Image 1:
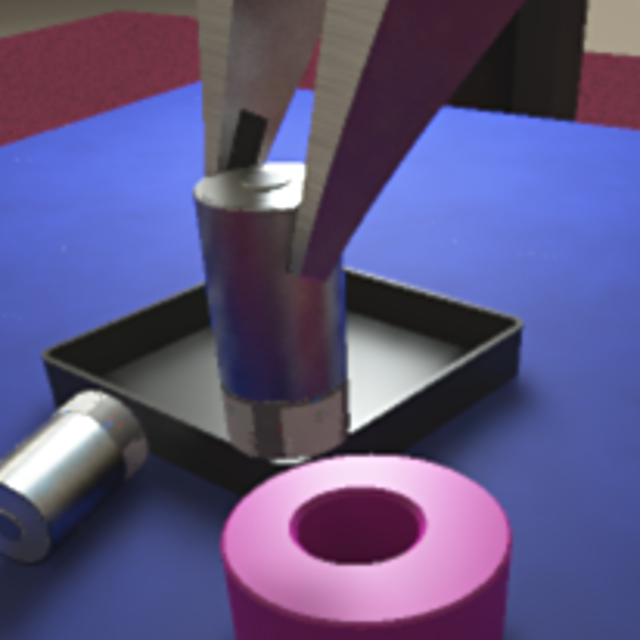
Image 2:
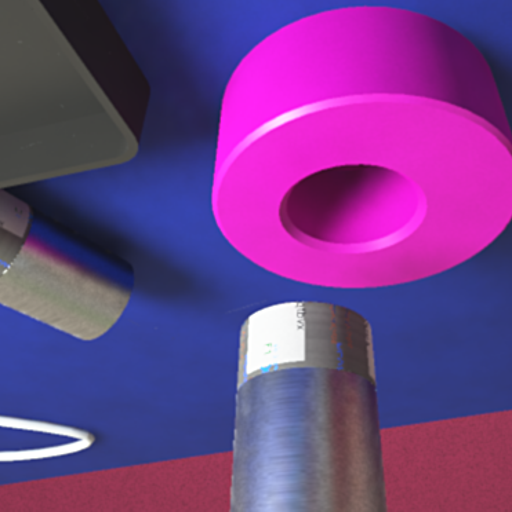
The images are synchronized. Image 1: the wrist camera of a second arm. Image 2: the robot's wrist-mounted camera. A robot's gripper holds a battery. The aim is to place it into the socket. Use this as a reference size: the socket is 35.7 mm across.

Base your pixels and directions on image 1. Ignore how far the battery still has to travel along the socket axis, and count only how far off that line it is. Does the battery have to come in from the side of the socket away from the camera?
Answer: Yes

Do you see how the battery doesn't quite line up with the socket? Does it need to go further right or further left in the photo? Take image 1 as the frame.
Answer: It needs to go further right.

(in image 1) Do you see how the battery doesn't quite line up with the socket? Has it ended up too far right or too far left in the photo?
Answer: It's ended up too far left.
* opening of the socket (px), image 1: [357, 523]
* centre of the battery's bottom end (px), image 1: [289, 428]
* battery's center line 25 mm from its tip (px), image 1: [281, 339]
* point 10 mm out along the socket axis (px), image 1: [356, 494]
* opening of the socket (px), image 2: [352, 212]
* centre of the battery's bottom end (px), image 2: [305, 332]
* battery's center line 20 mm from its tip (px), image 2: [307, 411]
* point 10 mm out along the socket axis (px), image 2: [354, 243]
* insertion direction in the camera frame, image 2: [-0.01, -0.77, 0.64]
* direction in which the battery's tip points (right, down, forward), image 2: [-0.01, -0.77, 0.64]
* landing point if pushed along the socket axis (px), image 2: [304, 239]
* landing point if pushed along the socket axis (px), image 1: [297, 518]
